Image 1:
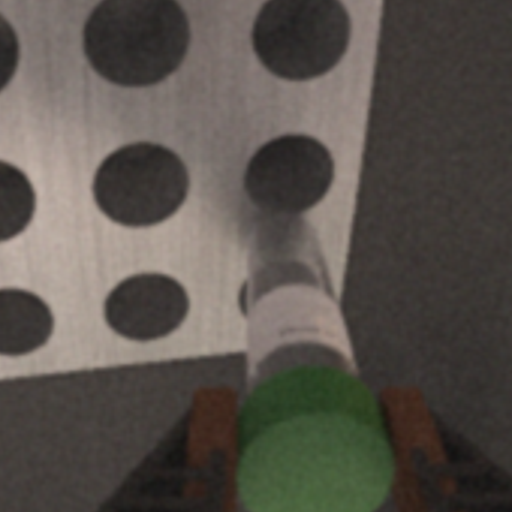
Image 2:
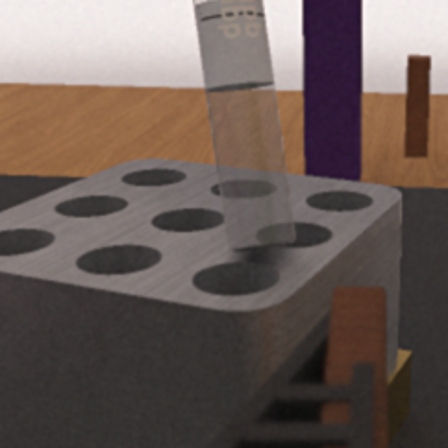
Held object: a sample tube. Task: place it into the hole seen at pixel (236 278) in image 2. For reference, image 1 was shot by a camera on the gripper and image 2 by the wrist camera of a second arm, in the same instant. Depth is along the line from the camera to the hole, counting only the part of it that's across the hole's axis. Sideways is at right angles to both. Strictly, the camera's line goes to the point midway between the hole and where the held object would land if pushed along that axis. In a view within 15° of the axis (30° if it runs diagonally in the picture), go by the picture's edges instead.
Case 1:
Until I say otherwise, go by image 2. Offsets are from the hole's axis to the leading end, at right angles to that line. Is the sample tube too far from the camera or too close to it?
Too far from the camera, by 15 mm.
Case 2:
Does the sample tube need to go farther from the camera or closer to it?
Closer to the camera, by 15 mm.
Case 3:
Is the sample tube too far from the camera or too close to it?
Too far from the camera, by 15 mm.
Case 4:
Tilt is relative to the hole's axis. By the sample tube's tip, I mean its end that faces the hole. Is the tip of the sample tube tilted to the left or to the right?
The tip is tilted to the right.
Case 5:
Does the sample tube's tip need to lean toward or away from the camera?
It needs to lean away from the camera.
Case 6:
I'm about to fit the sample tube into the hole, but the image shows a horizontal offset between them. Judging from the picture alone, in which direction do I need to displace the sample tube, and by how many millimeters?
Left, 7 mm.
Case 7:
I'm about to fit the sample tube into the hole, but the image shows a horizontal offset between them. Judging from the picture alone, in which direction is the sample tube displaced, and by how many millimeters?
Right, 7 mm.
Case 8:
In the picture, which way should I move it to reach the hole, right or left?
left
